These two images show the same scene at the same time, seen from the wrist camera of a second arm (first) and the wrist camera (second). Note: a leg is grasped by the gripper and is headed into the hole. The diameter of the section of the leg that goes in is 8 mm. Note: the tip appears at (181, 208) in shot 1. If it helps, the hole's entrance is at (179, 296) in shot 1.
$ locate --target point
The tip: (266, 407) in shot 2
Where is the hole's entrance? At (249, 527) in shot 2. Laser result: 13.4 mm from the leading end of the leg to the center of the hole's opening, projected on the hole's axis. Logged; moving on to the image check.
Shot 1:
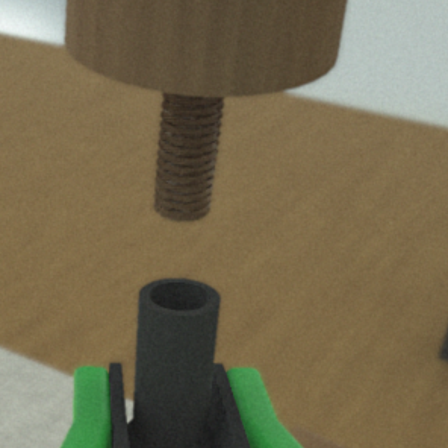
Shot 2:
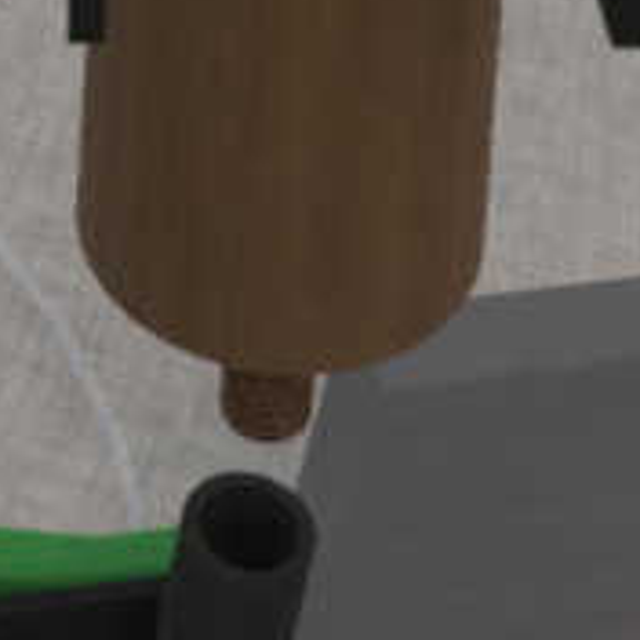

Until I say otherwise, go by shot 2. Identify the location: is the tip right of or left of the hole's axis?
left

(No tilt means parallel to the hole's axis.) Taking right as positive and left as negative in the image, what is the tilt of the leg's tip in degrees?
6°

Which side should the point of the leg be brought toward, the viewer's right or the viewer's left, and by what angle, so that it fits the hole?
The viewer's left, 6°

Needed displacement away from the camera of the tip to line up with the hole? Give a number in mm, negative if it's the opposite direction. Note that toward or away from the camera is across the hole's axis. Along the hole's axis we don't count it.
-0.4

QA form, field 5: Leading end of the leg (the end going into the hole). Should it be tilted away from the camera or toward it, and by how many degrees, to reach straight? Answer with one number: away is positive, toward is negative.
-5°

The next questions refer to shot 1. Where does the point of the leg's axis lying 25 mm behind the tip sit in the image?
(202, 18)

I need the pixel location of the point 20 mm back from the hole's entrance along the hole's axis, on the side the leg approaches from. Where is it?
(189, 160)

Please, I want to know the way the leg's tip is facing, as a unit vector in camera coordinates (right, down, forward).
[-0.02, 0.76, 0.65]

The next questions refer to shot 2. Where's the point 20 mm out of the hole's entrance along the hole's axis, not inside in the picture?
(287, 354)

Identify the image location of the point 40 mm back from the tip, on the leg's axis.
(291, 35)

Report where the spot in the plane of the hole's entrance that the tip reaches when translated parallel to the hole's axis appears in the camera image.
(240, 521)

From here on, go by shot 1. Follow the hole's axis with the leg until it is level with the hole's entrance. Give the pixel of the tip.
(174, 297)
